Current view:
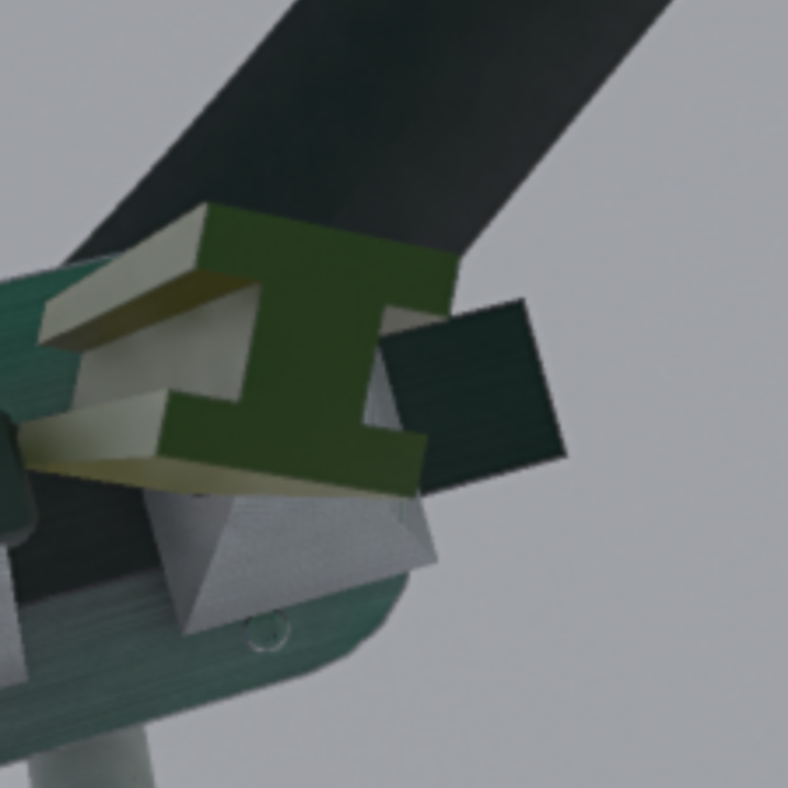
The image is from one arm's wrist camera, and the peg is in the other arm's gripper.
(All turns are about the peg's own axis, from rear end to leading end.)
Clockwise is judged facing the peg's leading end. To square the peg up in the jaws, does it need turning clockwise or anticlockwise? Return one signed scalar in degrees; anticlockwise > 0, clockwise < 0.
+26
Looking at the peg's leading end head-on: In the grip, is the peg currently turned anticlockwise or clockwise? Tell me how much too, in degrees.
26 degrees clockwise
